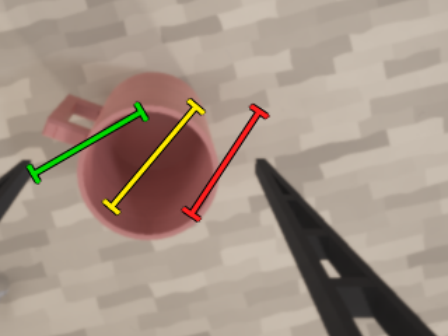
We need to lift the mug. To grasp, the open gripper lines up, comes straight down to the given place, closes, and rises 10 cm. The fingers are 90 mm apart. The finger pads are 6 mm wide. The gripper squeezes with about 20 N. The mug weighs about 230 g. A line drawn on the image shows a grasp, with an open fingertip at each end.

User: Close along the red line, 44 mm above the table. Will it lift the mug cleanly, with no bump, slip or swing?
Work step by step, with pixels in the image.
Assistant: Open fingertips: (191, 214) and (259, 111)
Way in: clear.
Between the pads: nothing. They close 6 mm to the side of it.
Answer: No
